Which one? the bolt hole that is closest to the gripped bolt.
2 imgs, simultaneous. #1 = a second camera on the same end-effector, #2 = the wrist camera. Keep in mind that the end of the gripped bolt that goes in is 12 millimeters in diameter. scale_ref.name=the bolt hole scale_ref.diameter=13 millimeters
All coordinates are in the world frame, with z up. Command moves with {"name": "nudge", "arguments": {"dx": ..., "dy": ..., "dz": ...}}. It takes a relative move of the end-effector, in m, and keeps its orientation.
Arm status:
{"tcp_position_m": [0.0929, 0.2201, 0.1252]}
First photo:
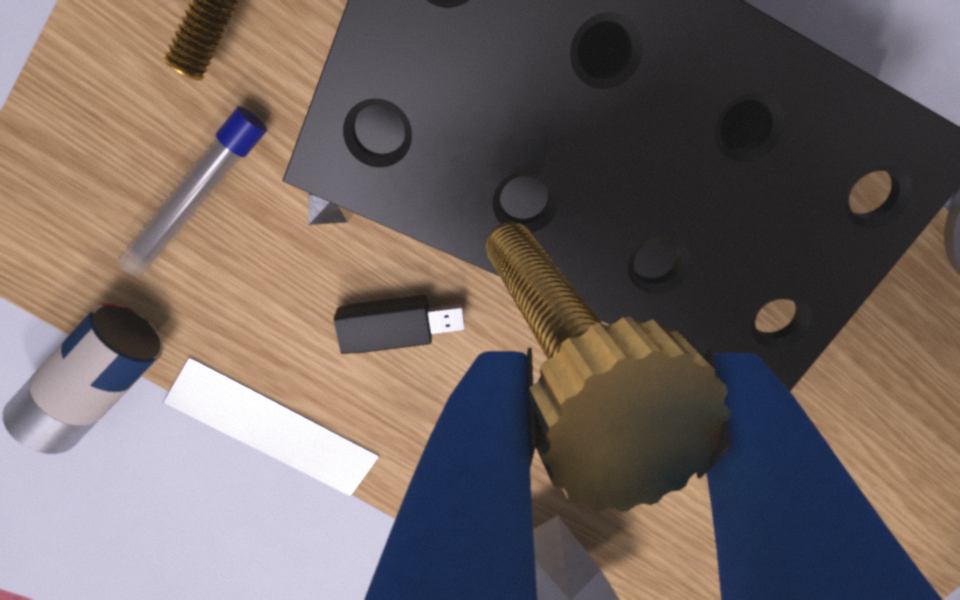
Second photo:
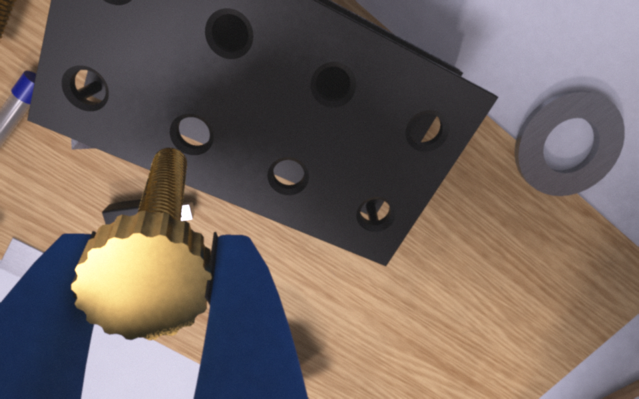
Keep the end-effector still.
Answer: {"name": "nudge", "arguments": {"dx": 0.0000, "dy": 0.0000, "dz": 0.0000}}
